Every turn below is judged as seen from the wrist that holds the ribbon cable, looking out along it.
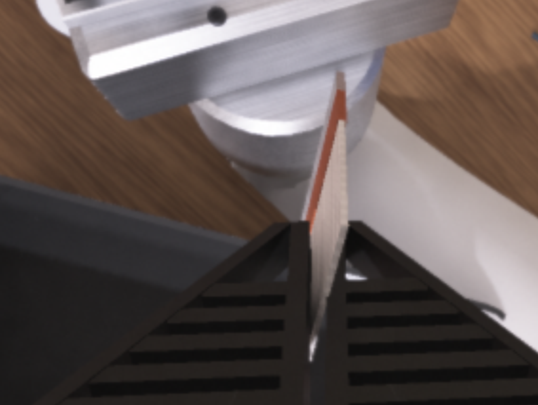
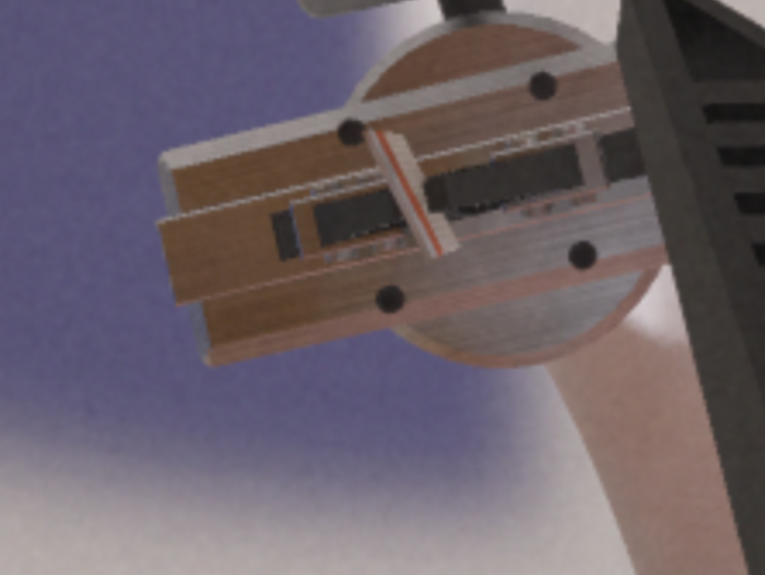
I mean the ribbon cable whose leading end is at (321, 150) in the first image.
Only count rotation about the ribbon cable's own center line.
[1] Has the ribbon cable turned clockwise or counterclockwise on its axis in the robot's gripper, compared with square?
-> Clockwise

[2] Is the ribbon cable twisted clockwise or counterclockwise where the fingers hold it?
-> Clockwise
